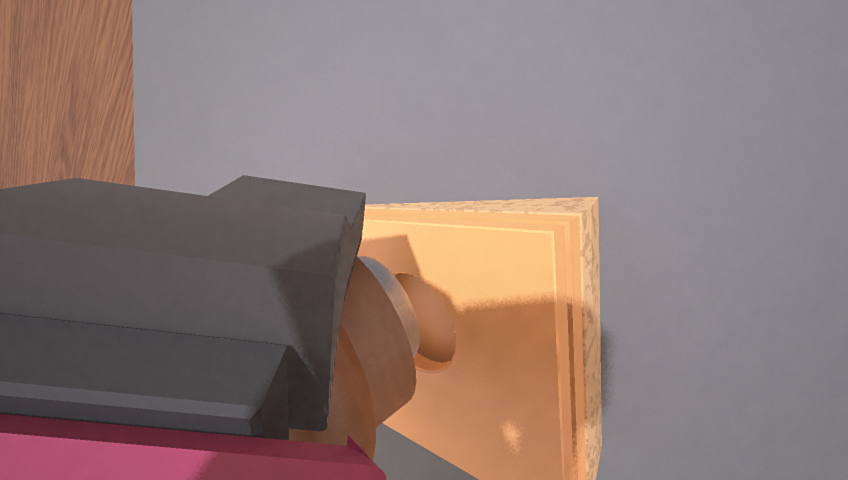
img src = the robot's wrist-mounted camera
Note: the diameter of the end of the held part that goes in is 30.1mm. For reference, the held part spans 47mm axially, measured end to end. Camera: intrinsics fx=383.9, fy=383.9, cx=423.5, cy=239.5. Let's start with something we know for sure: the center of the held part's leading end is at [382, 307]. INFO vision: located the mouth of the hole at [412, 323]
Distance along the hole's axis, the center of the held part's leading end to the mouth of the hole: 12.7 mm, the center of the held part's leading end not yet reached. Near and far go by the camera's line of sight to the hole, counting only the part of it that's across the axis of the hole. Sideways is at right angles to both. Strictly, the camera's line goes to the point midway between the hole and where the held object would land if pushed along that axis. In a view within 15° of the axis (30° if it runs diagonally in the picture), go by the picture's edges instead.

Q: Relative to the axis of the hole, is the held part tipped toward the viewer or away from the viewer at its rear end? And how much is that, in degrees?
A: Away, 9.5°
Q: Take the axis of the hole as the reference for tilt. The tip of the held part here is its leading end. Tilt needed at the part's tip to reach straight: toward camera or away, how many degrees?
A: Away, 9.5°
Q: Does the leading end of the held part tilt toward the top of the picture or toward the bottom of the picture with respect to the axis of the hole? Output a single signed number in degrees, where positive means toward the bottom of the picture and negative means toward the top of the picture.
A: -1.0
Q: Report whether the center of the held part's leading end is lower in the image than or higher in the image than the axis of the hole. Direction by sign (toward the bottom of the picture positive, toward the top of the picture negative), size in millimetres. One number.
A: -7.8
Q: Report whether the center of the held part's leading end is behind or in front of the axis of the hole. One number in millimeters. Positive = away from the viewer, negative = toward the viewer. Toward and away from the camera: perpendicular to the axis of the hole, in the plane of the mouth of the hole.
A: -9.1
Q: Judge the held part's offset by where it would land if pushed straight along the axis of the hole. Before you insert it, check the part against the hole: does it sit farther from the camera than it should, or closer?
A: Closer
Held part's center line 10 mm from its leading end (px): [350, 326]
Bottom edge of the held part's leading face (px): [411, 356]
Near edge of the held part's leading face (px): [405, 291]
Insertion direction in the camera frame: [0.66, -0.28, 0.70]
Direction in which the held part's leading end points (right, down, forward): [0.73, -0.36, 0.58]
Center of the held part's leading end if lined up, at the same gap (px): [380, 343]
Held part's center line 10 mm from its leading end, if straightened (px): [352, 323]
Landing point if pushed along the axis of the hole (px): [415, 289]
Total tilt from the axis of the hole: 9.6°
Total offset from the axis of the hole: 12.0 mm
